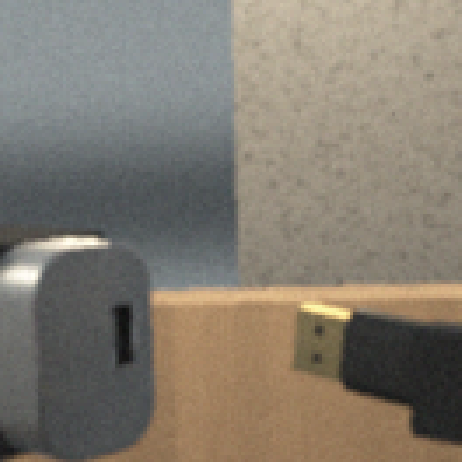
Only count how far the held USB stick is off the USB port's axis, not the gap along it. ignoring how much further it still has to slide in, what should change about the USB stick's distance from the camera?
make it closer
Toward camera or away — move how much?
7 mm toward the camera.
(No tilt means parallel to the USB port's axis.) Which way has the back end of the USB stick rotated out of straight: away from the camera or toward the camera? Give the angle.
Away from the camera, 4.0°
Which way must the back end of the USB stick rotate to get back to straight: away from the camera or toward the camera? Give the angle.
Toward the camera, 4.0°
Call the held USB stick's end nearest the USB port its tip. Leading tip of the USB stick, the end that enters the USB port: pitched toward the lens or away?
Toward the lens
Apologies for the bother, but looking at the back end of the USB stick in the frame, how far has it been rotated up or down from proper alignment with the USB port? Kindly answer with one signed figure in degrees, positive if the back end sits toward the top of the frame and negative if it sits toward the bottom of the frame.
-4.9°
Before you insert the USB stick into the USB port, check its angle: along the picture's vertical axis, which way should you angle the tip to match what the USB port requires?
Down
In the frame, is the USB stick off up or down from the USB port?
up
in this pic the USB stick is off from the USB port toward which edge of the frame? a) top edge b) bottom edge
a
